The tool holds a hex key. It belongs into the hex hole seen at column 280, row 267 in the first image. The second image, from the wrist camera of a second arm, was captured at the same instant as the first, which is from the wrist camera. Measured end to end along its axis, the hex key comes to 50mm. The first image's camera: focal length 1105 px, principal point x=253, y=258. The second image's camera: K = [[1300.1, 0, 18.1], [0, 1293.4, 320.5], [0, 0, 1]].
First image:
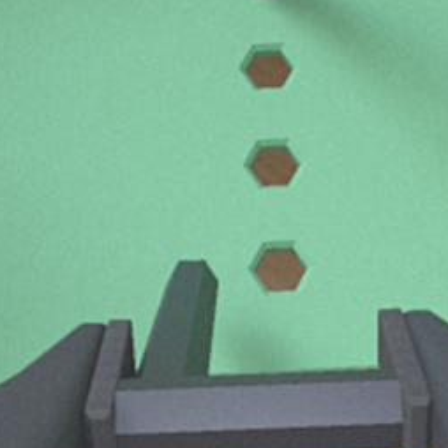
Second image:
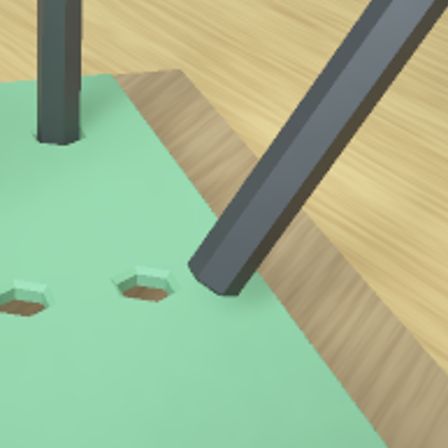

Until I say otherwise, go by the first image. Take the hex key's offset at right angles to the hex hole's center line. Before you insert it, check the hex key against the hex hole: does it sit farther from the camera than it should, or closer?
Closer
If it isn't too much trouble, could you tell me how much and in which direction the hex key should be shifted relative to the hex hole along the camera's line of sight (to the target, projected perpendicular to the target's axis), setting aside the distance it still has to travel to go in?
2.9 mm away from the camera
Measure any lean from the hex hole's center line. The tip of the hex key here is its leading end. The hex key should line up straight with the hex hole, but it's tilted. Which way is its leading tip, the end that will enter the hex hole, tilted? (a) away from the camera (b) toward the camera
a
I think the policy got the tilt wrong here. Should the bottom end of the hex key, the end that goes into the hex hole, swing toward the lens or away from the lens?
toward
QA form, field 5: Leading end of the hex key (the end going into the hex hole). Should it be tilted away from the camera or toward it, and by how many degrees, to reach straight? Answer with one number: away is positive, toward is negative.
-31°
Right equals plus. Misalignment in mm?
-10.3 mm
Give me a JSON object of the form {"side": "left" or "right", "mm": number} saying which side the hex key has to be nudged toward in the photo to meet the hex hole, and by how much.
{"side": "right", "mm": 10.3}
